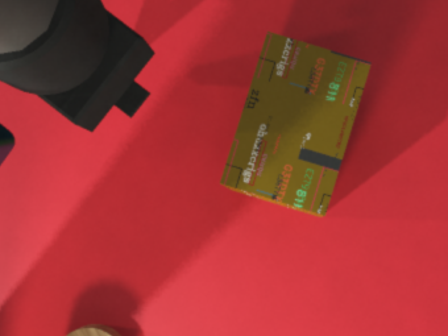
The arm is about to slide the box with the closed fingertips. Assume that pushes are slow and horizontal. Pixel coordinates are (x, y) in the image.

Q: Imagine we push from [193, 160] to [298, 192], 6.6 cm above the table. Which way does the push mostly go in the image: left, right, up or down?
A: right

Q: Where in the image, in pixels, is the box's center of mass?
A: [295, 131]

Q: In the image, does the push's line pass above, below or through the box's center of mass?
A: Below it

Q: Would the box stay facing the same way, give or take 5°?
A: No.
